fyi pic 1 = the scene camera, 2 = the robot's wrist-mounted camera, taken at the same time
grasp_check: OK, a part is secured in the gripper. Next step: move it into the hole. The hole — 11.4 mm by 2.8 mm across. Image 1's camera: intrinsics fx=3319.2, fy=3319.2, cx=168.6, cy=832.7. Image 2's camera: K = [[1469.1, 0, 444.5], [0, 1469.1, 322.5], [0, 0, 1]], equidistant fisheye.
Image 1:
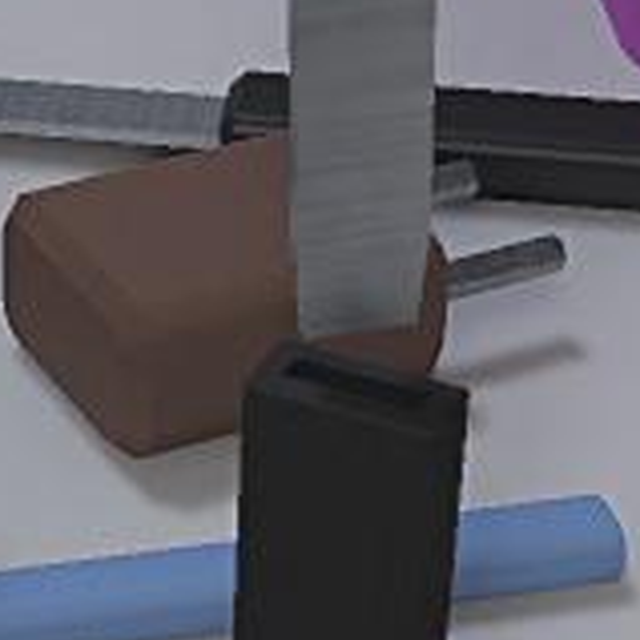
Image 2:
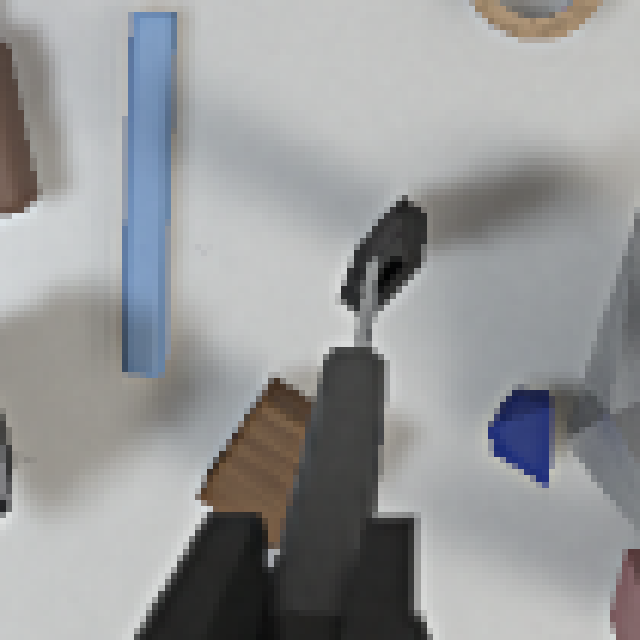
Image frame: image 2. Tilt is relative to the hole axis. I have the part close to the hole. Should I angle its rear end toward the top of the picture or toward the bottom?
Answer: Top
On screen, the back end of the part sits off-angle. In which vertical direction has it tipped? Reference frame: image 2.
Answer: Down
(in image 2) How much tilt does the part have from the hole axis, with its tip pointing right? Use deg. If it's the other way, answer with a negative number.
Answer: -0.3
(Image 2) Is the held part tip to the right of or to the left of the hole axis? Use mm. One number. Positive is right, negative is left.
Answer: -1.5
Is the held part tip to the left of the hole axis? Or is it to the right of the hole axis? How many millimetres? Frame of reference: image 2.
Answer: Left, 1.5 mm
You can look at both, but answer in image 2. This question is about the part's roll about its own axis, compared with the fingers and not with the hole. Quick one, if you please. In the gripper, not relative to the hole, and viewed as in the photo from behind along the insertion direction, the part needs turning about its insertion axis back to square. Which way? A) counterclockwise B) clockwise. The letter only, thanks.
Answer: A
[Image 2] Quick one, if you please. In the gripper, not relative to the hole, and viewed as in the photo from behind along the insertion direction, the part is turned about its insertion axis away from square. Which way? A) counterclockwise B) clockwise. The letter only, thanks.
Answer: B
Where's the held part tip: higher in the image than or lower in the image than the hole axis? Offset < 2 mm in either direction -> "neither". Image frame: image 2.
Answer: neither
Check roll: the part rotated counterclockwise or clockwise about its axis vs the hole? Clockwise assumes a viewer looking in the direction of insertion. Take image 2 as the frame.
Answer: Counterclockwise
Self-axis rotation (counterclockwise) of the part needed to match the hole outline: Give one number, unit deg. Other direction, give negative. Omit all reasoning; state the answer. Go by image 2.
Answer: -38.4
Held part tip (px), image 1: (358,328)
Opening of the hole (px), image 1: (356,384)
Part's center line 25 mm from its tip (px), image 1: (362,30)
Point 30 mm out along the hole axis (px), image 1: (381,24)
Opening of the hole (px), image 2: (381,281)
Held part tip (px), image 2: (372,282)
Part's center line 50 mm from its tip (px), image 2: (359,359)
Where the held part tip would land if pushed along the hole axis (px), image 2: (373,278)
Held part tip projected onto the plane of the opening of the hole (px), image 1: (355,373)
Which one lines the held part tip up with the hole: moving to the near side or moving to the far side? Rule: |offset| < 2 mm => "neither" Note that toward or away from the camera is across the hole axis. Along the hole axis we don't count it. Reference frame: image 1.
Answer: neither
